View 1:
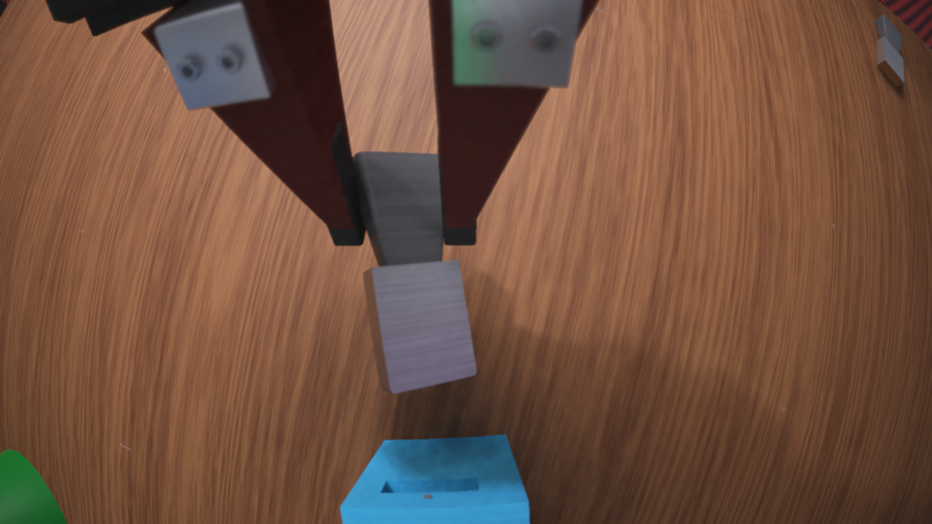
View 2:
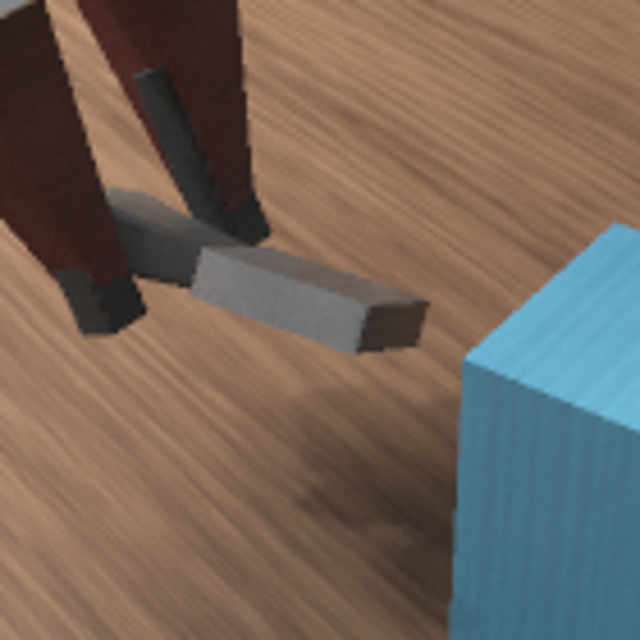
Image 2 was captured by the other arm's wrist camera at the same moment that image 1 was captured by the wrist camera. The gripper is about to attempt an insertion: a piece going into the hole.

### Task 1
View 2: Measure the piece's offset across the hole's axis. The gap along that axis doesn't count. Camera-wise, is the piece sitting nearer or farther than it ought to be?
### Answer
farther
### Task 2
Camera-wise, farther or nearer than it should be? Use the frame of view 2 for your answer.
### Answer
Farther
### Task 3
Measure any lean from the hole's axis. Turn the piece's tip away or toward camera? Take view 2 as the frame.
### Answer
toward
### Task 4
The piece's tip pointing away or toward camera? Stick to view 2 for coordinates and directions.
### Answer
away
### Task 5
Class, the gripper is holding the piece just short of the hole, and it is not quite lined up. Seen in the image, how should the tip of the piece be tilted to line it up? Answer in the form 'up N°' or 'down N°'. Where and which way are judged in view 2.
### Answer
down 3°
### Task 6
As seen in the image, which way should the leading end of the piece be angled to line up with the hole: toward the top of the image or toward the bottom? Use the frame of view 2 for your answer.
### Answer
bottom
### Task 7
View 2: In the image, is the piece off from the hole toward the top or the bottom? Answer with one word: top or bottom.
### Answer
bottom
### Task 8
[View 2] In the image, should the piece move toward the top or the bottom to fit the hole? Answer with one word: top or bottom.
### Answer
top
